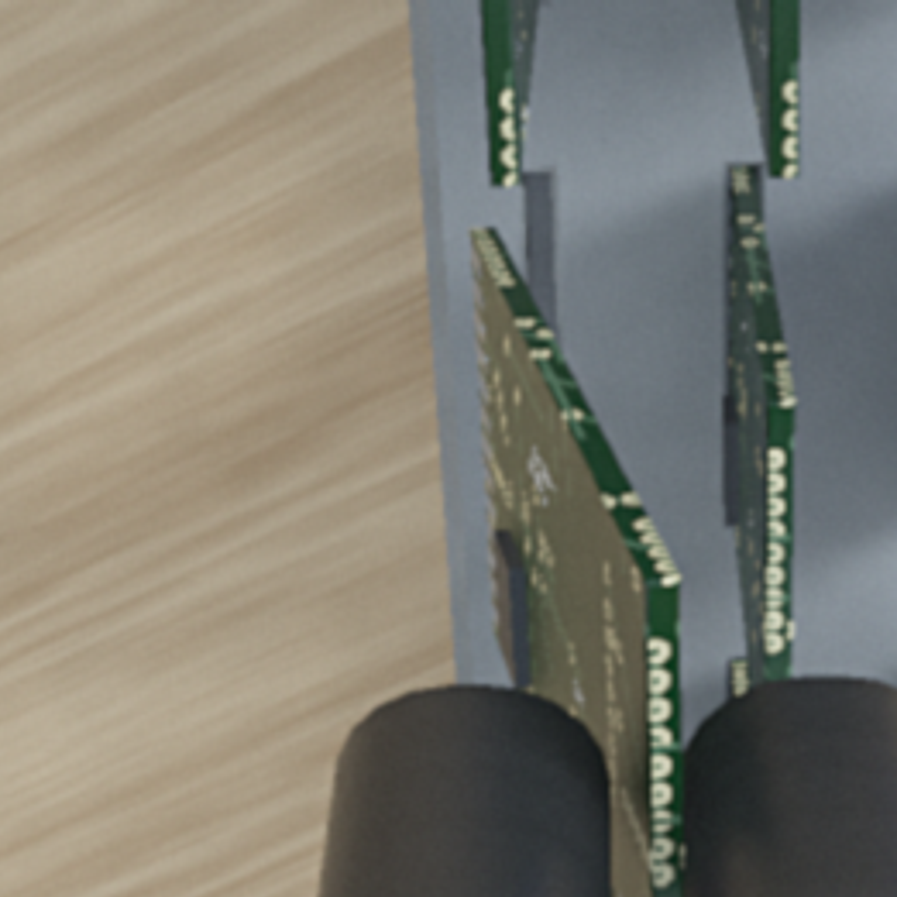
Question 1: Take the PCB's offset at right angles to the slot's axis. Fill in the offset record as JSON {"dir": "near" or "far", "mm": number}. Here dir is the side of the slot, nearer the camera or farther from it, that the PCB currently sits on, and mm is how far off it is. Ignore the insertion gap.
{"dir": "near", "mm": 5}
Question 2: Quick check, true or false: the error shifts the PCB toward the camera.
True
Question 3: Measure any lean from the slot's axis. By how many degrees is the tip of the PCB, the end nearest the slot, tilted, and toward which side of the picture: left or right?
11.5° to the left
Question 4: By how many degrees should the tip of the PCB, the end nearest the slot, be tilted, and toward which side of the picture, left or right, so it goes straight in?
11.5° to the right
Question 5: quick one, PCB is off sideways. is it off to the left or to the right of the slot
to the left
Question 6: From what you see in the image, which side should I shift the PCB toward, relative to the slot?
The right
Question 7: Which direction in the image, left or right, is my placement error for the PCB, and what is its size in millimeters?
Left, 3 mm
